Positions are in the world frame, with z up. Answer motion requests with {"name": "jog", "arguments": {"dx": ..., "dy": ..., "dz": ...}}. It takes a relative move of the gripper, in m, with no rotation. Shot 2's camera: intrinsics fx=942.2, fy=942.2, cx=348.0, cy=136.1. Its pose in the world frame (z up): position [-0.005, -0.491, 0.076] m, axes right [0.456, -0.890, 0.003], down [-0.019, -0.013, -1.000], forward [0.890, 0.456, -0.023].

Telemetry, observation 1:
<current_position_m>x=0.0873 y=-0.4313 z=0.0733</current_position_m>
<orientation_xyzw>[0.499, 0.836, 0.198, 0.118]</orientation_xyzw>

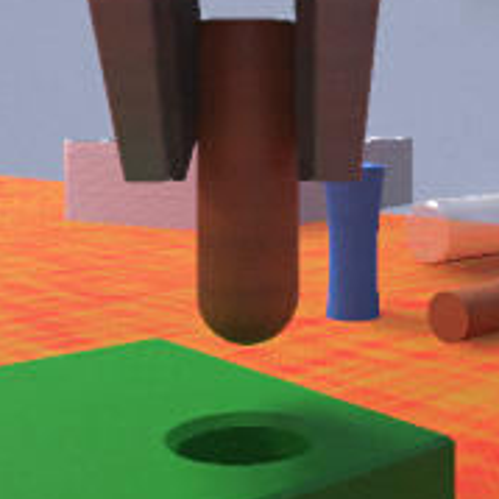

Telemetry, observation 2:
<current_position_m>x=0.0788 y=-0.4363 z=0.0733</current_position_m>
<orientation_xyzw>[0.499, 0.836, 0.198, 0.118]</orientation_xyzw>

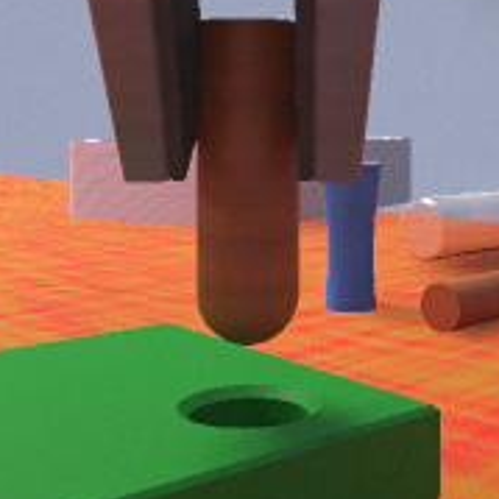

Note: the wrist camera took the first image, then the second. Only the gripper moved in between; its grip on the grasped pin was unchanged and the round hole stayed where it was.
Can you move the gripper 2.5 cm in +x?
{"name": "jog", "arguments": {"dx": 0.0250, "dy": 0.0000, "dz": 0.0000}}
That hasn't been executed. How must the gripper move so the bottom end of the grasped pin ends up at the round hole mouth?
{"name": "jog", "arguments": {"dx": 0.0008, "dy": 0.0004, "dz": -0.0069}}
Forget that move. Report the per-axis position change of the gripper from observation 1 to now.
x=-0.0085 y=-0.0050 z=0.0000
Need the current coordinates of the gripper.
x=0.0788 y=-0.4363 z=0.0733
